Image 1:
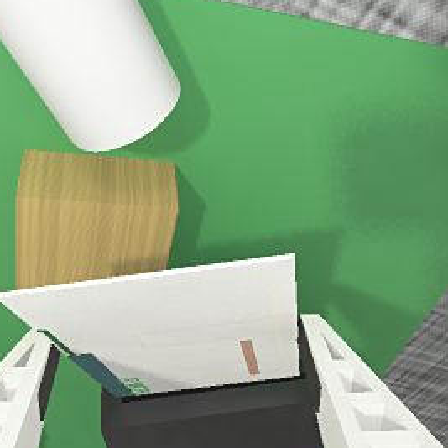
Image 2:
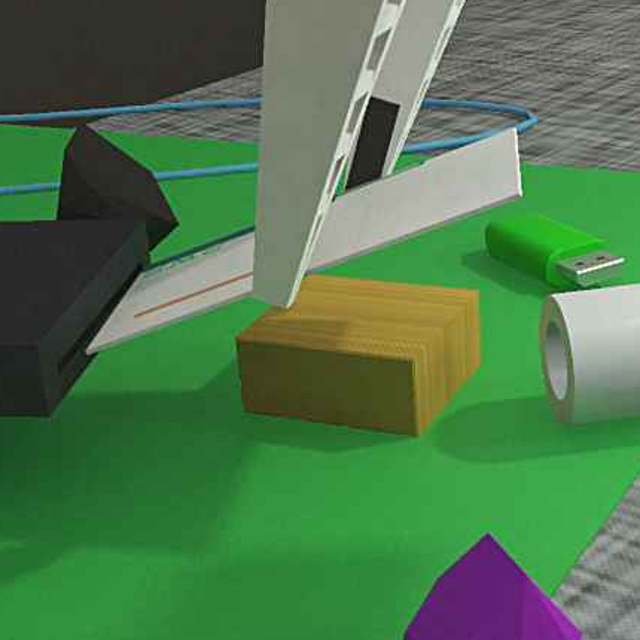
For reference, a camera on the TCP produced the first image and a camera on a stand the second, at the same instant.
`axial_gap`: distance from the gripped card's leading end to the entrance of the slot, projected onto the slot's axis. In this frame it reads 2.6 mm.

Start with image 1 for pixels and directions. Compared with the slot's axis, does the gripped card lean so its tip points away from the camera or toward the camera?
Away
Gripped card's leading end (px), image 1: (207, 385)
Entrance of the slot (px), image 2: (103, 313)
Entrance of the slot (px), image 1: (215, 387)
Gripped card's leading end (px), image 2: (118, 307)
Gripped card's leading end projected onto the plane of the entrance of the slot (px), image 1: (207, 389)
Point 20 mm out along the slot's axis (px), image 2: (196, 313)
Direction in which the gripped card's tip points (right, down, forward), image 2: [-0.91, 0.31, 0.27]
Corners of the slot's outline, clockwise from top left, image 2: (141, 260), (142, 269), (59, 374), (57, 364)
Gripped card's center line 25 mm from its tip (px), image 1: (194, 363)

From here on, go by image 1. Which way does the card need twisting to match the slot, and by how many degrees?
Counterclockwise, 3°

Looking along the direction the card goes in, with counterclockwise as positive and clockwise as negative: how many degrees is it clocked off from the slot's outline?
-3°

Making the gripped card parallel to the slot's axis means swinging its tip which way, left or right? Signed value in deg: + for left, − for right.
6

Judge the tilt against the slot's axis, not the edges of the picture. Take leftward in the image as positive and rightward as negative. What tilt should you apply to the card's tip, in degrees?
6°
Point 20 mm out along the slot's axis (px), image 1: (210, 348)
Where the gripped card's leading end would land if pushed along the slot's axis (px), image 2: (106, 307)

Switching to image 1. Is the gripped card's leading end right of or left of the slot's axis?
Left

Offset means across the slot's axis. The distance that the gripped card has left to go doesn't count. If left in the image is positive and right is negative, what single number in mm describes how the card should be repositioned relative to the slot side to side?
-2.3 mm

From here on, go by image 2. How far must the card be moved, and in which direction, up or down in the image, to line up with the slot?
1.3 mm down

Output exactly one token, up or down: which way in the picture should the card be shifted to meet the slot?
down

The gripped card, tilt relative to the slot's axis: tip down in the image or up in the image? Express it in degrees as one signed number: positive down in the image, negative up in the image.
19

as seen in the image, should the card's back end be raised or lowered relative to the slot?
it should be lowered.
